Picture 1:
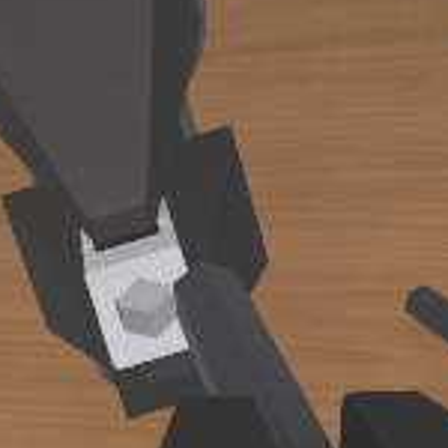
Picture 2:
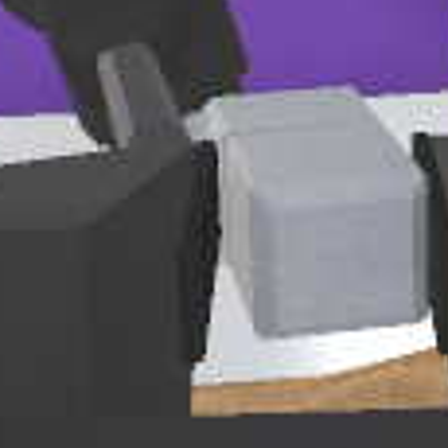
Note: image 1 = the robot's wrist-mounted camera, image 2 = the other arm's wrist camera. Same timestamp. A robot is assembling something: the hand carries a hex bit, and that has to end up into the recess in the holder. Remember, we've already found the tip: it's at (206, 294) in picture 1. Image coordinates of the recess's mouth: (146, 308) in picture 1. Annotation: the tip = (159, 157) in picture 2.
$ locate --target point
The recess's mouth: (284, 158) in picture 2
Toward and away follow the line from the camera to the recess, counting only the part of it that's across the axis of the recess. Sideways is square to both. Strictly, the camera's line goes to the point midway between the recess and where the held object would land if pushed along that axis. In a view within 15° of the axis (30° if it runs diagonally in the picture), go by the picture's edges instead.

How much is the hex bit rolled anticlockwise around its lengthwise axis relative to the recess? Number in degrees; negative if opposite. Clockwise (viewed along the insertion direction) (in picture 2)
-9
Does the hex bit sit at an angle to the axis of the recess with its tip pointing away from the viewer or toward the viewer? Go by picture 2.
toward
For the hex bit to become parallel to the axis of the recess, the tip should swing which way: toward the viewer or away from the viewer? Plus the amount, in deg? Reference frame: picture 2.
2° away
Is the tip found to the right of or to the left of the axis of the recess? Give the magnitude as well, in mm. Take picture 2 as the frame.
10 mm left
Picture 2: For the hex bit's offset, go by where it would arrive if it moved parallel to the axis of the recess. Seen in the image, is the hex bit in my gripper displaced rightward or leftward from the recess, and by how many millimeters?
Leftward, 10 mm
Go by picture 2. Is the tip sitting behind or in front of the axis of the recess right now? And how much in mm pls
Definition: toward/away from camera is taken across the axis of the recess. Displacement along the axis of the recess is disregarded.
4 mm behind
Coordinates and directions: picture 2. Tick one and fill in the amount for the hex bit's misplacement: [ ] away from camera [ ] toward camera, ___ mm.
Away from camera, 4 mm
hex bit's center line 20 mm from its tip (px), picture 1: (240, 365)
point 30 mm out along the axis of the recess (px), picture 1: (168, 410)
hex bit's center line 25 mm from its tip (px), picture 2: (139, 101)
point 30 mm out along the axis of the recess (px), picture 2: (235, 71)
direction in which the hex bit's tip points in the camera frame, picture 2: [0.17, 0.21, -0.96]
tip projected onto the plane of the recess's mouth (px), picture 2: (186, 244)
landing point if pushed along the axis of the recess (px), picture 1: (182, 223)
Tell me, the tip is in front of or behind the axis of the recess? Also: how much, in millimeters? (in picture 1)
9 mm in front
